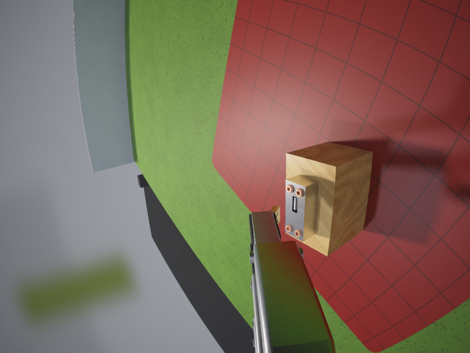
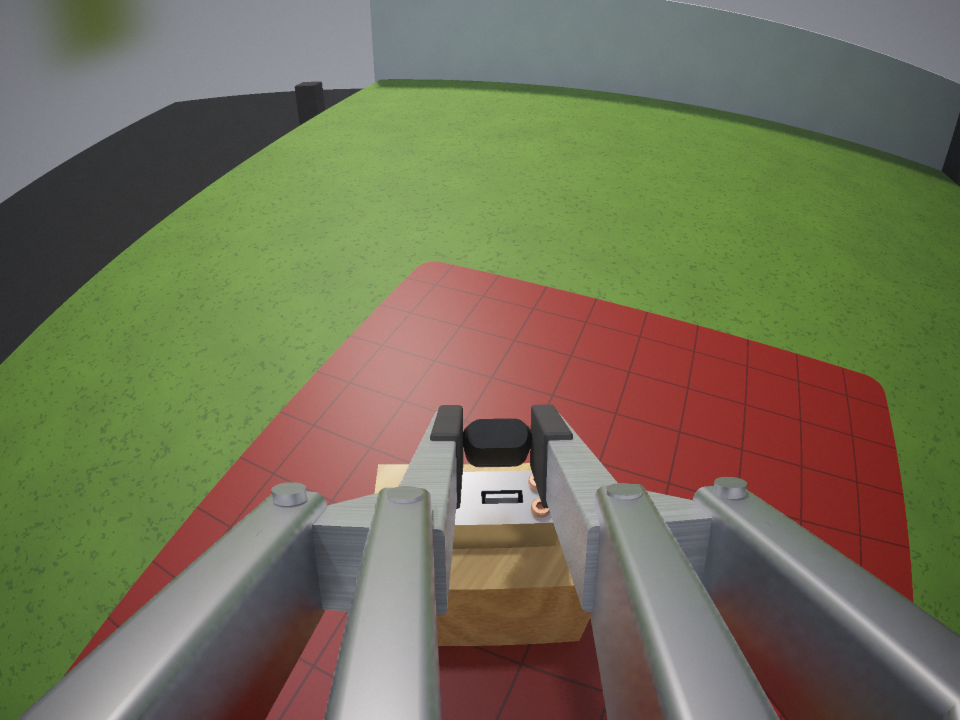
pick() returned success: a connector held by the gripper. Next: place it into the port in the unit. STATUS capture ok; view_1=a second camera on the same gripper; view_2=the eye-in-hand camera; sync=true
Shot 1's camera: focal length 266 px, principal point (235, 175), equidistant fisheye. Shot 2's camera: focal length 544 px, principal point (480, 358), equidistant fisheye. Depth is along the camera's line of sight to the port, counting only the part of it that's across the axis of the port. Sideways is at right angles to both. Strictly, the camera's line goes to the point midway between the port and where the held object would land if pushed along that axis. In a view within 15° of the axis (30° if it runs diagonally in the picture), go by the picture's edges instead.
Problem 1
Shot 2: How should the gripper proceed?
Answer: Tilt the connector's back end 29.1° to the far side, pivoting on its tip. Move the connector 2 mm right and 2 mm to the near side. Then push it straight in.
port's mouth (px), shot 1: (294, 204)
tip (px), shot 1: (277, 213)
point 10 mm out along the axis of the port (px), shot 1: (284, 209)
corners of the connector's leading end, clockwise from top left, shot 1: (273, 205), (280, 205), (280, 220), (274, 219)
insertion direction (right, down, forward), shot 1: [0.83, -0.25, 0.51]
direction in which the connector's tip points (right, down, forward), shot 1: [0.45, -0.36, 0.82]
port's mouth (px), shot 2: (502, 496)
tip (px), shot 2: (495, 459)
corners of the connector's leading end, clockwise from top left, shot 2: (474, 451), (517, 451), (517, 467), (474, 467)
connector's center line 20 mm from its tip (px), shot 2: (496, 446)
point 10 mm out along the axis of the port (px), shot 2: (503, 477)
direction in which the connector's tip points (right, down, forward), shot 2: [0.02, 0.34, 0.94]
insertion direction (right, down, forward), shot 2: [0.00, 0.75, 0.66]
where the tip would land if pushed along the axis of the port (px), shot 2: (494, 490)
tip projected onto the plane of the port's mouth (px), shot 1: (292, 206)
